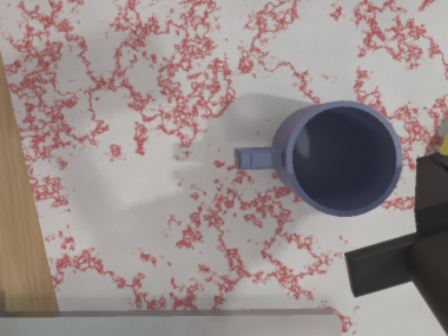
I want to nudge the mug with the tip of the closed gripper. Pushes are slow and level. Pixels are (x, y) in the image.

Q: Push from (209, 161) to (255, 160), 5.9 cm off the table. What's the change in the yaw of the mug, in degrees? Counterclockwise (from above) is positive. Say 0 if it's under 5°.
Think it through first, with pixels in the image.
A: In the image, it goes mostly right.
The center of mass is at (319, 155). Projected to the push's height, it's at (327, 157).
The push's line passes through the center of mass.
Pushing right, through the center of mass, slides it with almost no turn.
Answer: 0
